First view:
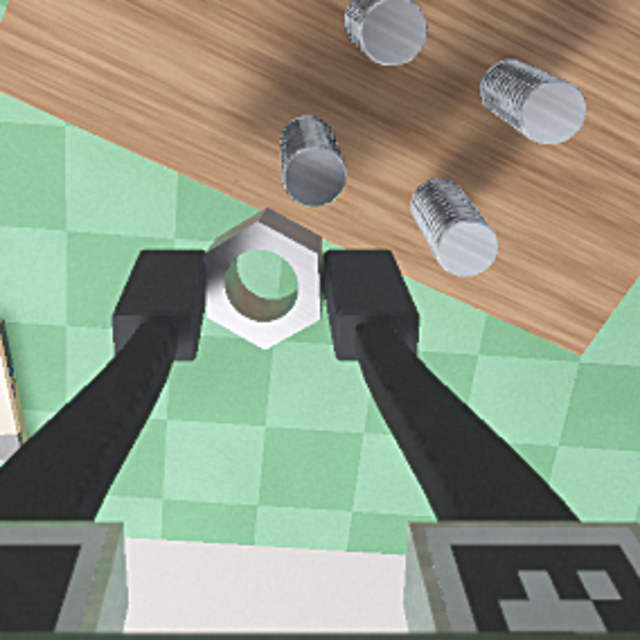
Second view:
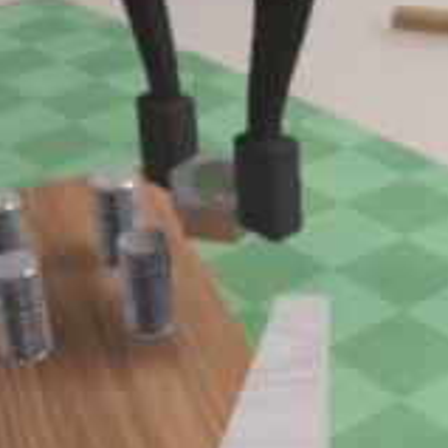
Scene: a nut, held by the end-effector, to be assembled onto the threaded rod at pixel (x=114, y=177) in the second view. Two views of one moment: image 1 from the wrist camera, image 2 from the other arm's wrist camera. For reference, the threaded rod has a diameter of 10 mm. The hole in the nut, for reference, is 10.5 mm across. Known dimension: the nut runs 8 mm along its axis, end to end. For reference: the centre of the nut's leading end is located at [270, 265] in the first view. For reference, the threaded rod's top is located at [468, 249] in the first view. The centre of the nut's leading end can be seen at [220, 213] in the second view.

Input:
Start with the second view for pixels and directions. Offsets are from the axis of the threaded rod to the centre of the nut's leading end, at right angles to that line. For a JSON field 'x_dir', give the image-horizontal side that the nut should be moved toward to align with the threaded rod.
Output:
left
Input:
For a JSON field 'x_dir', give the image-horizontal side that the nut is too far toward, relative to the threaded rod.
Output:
right
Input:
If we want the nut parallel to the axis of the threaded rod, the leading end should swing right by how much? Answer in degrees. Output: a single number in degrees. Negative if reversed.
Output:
-1.2
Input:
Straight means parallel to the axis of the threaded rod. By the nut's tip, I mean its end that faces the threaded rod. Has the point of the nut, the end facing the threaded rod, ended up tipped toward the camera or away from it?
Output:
Away from it
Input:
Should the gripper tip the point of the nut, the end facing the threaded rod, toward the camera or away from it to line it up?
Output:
Toward the camera
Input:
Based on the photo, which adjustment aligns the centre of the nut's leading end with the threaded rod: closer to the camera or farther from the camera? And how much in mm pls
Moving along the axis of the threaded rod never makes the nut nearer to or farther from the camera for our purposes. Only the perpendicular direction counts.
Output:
Farther, 23.3 mm
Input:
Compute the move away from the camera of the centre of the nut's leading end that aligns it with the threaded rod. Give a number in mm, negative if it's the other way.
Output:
+23.3
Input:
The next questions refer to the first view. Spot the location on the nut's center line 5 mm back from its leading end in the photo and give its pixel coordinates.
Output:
[265, 277]
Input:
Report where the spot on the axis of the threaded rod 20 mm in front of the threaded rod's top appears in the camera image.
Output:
[517, 323]
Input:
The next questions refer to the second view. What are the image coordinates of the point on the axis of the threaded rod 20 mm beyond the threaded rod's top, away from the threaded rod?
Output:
[105, 85]
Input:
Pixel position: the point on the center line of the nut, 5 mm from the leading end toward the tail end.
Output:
[219, 193]
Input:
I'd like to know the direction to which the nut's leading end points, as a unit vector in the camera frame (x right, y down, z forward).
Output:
[-0.02, 0.65, 0.76]
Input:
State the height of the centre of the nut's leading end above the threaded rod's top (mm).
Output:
2.1 mm
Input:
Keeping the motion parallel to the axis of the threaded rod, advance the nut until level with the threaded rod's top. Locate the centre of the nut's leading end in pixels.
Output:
[221, 223]
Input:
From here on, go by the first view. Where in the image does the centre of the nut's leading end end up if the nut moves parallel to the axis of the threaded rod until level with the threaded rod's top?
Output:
[270, 259]
